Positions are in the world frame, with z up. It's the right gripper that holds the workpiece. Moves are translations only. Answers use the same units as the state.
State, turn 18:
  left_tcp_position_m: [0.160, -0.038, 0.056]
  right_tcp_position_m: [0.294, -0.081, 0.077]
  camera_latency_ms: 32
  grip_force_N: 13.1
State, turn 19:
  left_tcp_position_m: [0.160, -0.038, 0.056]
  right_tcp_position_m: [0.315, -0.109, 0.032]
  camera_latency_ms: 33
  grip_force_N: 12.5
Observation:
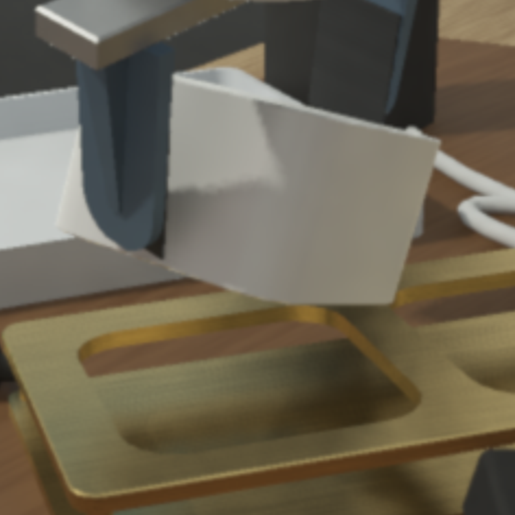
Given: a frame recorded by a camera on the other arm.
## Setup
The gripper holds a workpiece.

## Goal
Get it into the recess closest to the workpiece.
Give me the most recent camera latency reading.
33 ms
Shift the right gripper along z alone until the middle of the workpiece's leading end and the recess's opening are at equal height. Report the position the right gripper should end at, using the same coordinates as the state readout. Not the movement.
[0.315, -0.109, 0.012]
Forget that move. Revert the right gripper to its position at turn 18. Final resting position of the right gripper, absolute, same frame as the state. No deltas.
[0.294, -0.081, 0.077]
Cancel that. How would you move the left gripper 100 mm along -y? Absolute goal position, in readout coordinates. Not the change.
[0.160, -0.138, 0.056]
